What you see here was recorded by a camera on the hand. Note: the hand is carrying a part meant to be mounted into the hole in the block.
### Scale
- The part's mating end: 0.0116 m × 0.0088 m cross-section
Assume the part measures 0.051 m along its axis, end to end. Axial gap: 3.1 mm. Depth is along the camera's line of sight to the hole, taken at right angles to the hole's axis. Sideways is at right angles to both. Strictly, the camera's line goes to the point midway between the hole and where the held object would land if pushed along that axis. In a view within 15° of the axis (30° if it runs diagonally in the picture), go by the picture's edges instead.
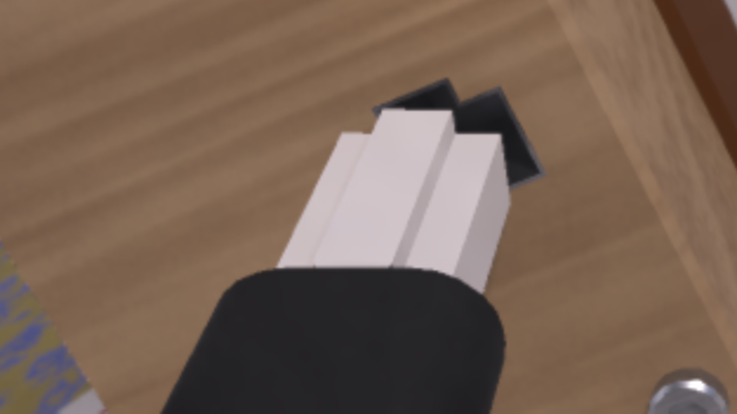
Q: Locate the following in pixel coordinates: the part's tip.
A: (428, 166)

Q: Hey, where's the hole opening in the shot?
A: (447, 161)

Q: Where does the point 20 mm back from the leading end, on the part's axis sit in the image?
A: (339, 393)

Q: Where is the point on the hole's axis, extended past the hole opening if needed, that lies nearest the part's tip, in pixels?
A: (435, 182)

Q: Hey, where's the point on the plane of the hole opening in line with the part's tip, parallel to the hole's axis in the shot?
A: (440, 146)

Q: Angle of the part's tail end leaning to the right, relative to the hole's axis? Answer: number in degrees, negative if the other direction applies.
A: 6.6

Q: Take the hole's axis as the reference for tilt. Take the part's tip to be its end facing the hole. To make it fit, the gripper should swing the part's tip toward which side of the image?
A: Right

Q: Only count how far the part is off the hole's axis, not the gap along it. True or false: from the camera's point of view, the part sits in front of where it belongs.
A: True

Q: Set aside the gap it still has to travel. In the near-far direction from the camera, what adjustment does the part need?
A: Move it farther from the camera.

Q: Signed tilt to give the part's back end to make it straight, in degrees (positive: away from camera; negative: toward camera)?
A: -11.9°

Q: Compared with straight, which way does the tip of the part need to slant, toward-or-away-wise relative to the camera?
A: Away from the camera

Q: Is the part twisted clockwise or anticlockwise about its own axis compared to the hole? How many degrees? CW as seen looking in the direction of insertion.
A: Clockwise, 23.5°

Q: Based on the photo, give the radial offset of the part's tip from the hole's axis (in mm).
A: 1.4 mm
